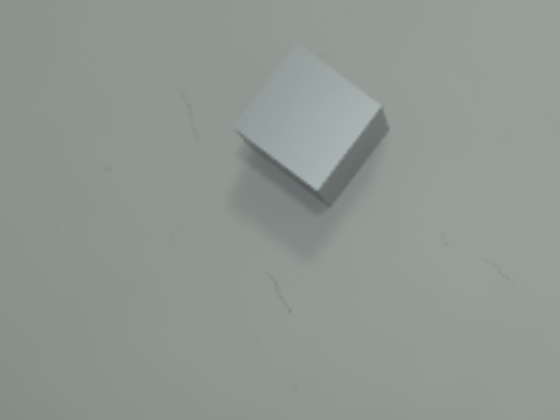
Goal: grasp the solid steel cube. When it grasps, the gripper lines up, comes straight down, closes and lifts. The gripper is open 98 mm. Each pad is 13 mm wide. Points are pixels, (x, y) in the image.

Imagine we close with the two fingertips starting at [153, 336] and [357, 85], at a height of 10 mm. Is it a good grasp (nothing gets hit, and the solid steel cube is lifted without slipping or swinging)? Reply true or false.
true
